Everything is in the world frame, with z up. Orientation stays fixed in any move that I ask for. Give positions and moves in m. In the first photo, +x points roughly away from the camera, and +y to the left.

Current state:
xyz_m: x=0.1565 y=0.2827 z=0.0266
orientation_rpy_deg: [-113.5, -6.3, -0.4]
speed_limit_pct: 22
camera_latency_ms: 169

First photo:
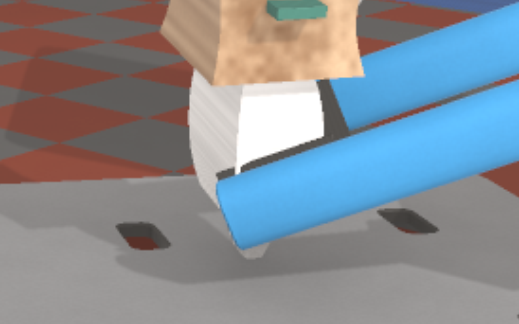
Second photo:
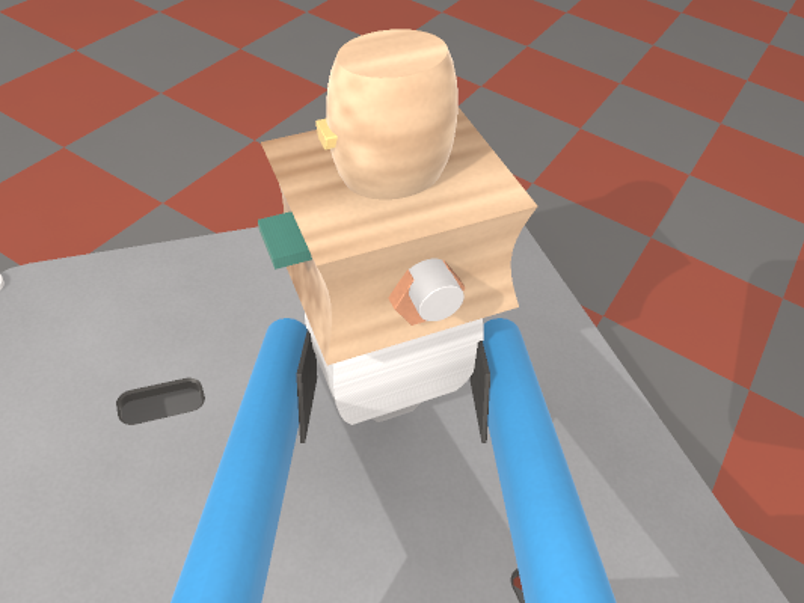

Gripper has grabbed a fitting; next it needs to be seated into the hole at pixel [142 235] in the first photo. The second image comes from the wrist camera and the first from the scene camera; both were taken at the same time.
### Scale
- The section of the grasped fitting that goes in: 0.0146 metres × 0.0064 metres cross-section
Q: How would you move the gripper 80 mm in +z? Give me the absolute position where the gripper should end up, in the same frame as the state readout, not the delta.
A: x=0.1565 y=0.2827 z=0.1066

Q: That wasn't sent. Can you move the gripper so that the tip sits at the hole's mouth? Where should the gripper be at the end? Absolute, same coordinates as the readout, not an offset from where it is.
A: x=0.1661 y=0.3035 z=0.0246
